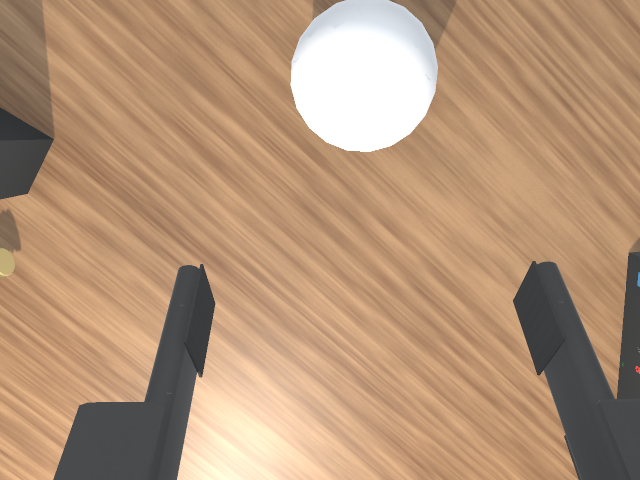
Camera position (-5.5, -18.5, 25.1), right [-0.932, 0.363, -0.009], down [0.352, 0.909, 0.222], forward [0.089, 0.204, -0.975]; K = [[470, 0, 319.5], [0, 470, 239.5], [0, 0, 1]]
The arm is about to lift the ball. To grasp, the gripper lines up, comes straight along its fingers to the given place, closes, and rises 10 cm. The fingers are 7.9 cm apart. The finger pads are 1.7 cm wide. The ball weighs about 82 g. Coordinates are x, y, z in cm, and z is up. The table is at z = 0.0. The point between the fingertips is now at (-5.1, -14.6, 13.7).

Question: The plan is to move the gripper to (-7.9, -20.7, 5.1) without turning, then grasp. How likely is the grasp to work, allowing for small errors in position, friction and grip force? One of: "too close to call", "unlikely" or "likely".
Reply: too close to call

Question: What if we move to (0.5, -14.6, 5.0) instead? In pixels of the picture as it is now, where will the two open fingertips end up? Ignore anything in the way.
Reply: (139, 267) and (316, 265)

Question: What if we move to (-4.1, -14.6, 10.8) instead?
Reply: (201, 267) and (451, 264)
